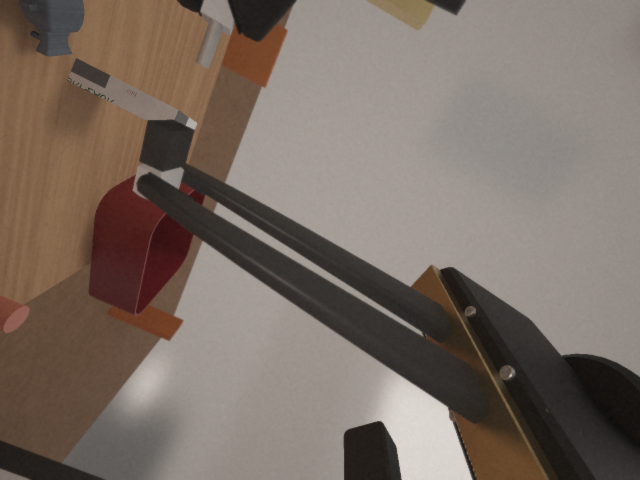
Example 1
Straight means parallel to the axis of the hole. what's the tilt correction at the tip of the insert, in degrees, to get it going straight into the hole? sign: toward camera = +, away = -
-3°
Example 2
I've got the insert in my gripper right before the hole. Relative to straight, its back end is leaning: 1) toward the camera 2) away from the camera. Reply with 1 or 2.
2
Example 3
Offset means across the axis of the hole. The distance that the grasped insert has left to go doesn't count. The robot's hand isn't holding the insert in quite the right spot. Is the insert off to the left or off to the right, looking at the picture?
It's off to the right.
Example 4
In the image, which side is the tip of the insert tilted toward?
Left
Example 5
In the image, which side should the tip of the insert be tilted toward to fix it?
Right
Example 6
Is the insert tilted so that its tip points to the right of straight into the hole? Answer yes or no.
no
